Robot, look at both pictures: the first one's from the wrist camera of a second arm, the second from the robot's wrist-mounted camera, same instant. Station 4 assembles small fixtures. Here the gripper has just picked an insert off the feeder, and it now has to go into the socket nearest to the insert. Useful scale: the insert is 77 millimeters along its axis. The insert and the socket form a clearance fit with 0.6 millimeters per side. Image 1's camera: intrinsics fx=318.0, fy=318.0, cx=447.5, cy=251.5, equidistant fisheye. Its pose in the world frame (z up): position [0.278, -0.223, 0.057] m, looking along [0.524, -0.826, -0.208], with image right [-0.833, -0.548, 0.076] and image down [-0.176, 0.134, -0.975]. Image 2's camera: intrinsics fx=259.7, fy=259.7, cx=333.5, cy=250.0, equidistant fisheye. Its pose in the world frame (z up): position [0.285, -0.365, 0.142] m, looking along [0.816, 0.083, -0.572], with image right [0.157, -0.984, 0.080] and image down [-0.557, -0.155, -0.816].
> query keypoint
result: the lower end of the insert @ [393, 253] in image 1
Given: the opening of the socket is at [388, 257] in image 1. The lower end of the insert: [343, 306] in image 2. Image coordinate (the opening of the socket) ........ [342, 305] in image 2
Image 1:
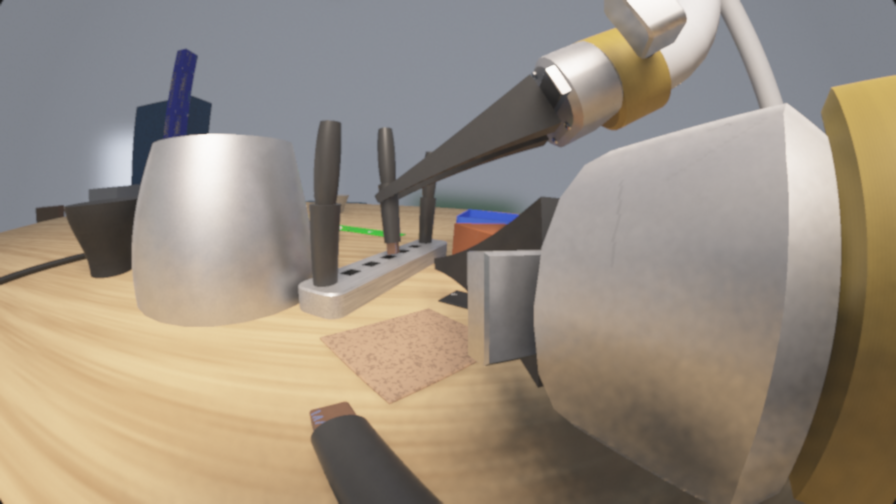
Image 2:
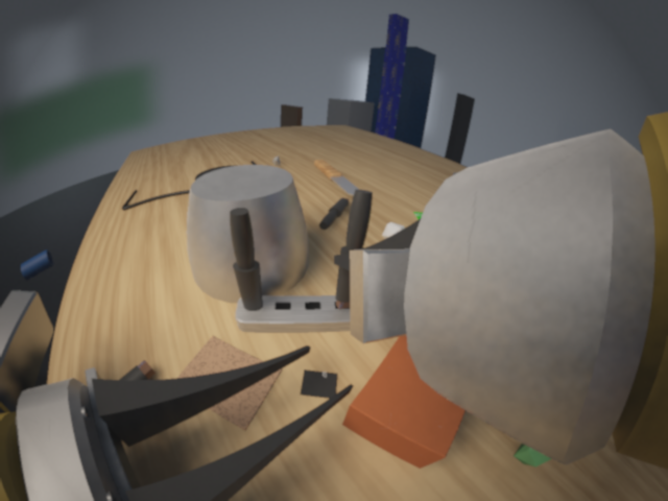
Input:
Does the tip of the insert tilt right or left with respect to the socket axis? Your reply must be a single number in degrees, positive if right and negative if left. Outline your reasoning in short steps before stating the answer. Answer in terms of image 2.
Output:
Tip at [343, 306]
50 mm back along its center line: [356, 236]
If it were straight, that would be at [353, 243]
The difference has a component of 2.1 px right
At about 1.76 px/mm, that's 2.1 / 1.76 = 1.2 mm
Its upper end leans asin(1.2 / 50) = 1° that way, so its tip points left
=> -1
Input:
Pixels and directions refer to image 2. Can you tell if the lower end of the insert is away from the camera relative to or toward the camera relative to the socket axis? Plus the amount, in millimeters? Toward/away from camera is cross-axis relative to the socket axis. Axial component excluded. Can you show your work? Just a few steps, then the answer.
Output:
Image 2: tip at [343, 306], socket at [342, 305]
Image 1: tip at [393, 253], socket at [388, 257]
Let g be the gap along the axis, d the offset away from image 2's camera, and s the offset to the right in image 2
s ≈ 0.9 mm
In image 2 it looks -0.6 mm out along the axis: 0.69 g + 0.73 d = -0.6
In image 1 it looks 2.3 mm out along the axis: 0.97 g + 0.16 d + 0.17 s = 2.3
Solving: g = 2.8 mm, d = -3.5 mm
=> toward, 3.5 mm
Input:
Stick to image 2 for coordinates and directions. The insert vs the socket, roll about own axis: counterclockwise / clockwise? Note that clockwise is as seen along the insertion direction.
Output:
counterclockwise
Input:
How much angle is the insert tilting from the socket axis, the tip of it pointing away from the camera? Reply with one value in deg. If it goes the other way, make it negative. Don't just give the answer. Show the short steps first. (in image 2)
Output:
Tip at [343, 306]
50 mm back along its center line: [356, 236]
If it were straight, that would be at [353, 243]
The difference has a component of 9.1 px away from the camera
At about 0.94 px/mm, that's 9.1 / 0.94 = 9.7 mm
Its upper end leans asin(9.7 / 50) = 11° that way, so its tip points toward the camera
=> -11
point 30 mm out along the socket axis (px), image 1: [390, 208]
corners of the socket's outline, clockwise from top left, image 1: [378, 257], [387, 254], [397, 256], [389, 259]
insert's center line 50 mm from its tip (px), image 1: [387, 171]
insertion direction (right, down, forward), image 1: [-0.08, 0.98, 0.21]
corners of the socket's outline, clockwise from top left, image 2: [334, 301], [349, 300], [351, 308], [335, 309]
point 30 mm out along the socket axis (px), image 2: [347, 271]
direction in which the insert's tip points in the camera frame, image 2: [-0.13, 0.91, 0.40]
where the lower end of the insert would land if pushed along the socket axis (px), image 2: [343, 308]
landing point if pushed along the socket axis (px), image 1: [393, 257]
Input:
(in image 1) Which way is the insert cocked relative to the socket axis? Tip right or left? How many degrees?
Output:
right, 7 deg
